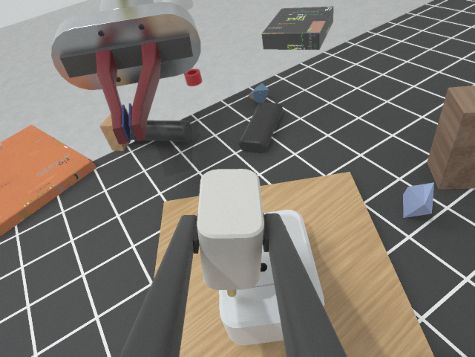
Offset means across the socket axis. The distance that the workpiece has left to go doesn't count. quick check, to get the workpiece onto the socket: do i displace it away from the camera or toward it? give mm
away from the camera, 12.0 mm
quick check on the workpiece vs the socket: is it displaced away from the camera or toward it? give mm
toward the camera, 12.0 mm
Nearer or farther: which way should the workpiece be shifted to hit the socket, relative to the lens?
Farther
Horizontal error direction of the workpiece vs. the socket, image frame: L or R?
L
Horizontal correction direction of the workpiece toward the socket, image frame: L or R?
R
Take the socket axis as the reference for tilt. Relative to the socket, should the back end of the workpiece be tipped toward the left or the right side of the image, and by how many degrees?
Toward the left side, 10 degrees
